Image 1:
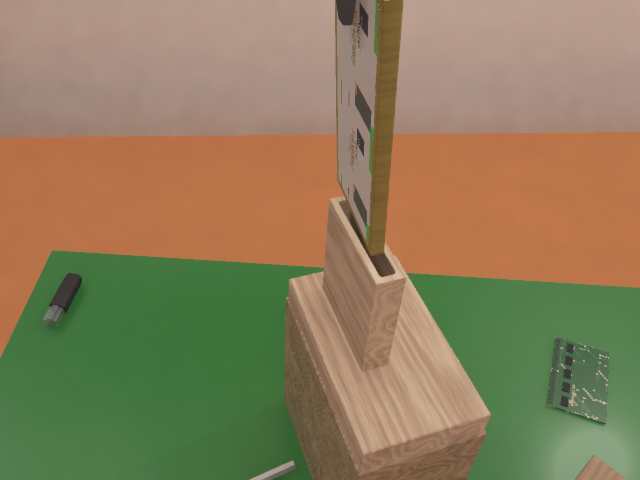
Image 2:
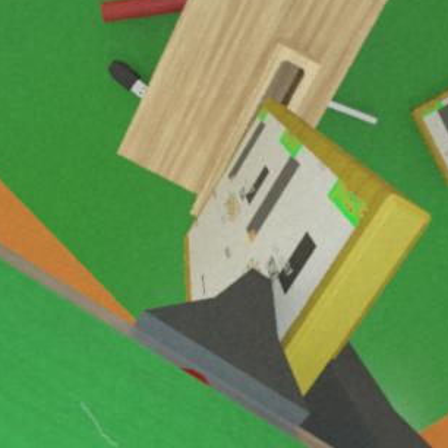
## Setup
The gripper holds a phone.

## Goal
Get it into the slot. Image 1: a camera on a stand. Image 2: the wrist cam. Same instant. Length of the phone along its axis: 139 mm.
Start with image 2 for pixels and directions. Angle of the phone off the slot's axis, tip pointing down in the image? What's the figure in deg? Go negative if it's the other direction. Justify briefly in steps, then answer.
Tip at [233, 174]
50 mm back along its center line: [247, 212]
If it were straight, that would be at [223, 215]
The difference has a component of 3.1 px up in the image
At about 3.53 px/mm, that's 3.1 / 3.53 = 0.9 mm
Its tail end leans asin(0.9 / 50) = 1° that way, so its tip points down in the image
So: 1
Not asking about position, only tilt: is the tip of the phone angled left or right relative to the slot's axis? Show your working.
Tip at [233, 174]
50 mm back along its center line: [247, 212]
If it were straight, that would be at [223, 215]
The difference has a component of 24.1 px right
At about 3.67 px/mm, that's 24.1 / 3.67 = 6.6 mm
Its tail end leans asin(6.6 / 50) = 8° that way, so its tip points left
So: Left
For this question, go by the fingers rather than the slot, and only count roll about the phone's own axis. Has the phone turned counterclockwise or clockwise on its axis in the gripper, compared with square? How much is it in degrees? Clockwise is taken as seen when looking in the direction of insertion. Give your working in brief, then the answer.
Across its tip, its midline runs from [193, 240] to [275, 104]
Square in the fingers, that would run from [190, 239] to [278, 106]
So it's rolled about 3° counterclockwise
So: Counterclockwise, 3°
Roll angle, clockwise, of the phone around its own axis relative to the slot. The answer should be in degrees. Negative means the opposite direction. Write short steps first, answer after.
Across its tip, its midline runs from [193, 240] to [275, 104]
Matched to the slot, that would run from [197, 242] to [271, 102]
So it's rolled about 3° clockwise
So: 3
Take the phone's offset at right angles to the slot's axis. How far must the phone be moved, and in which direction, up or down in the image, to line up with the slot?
10.3 mm up
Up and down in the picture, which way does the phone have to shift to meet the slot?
Up
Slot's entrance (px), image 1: [365, 235]
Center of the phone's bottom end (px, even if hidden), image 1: [359, 215]
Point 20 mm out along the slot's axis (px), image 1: [369, 206]
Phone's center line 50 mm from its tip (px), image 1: [361, 143]
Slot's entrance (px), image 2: [253, 143]
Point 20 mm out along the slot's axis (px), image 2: [251, 154]
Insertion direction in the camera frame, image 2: [0.07, -0.34, 0.94]
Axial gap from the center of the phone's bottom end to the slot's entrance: 2.9 mm
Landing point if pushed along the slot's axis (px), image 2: [233, 172]
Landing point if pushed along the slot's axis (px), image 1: [358, 219]
